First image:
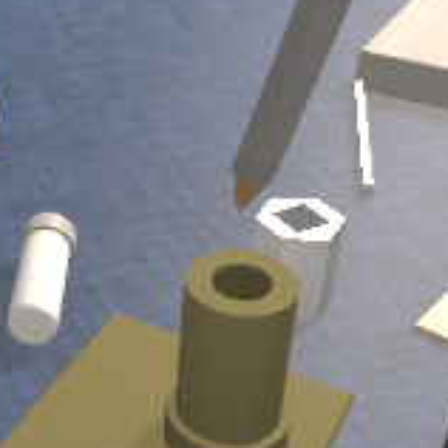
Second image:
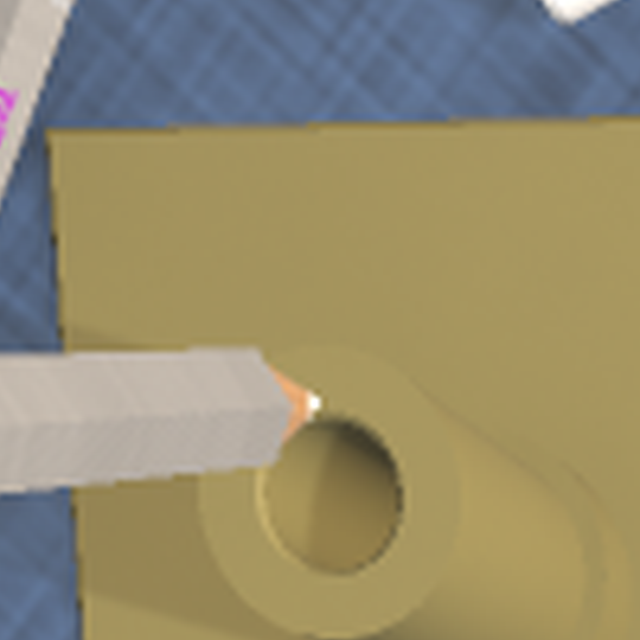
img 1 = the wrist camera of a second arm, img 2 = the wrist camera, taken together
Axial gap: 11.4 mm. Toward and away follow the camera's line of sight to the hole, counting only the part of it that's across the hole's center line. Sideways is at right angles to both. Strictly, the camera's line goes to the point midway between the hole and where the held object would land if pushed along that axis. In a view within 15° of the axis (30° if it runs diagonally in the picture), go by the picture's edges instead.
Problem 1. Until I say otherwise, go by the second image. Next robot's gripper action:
Swing the held pencil's rear end 16° toward the top of the picture, pivoting on its leading end. Move the held pencil 5.1 mm toward the bottom of the picture and 1.6 mm away from the viewer. Then slide it straight in.

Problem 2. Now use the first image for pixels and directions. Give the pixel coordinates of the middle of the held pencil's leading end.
(236, 214)

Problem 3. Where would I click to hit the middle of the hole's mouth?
(241, 281)

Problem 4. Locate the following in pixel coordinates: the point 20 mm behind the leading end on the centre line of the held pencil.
(269, 133)

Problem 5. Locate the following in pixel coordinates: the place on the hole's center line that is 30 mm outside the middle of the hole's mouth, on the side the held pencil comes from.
(257, 138)

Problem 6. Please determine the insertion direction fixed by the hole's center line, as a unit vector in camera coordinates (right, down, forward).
[0.02, 0.85, 0.53]

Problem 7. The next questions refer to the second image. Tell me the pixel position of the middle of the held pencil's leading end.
(313, 402)

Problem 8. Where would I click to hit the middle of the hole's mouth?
(328, 494)

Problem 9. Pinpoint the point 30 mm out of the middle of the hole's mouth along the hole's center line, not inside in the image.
(144, 389)

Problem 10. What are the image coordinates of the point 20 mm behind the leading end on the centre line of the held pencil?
(166, 412)

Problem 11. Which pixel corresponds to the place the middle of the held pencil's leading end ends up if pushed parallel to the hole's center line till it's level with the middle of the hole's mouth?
(374, 441)

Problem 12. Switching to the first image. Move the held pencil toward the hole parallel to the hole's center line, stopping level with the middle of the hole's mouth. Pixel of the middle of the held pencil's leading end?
(230, 265)
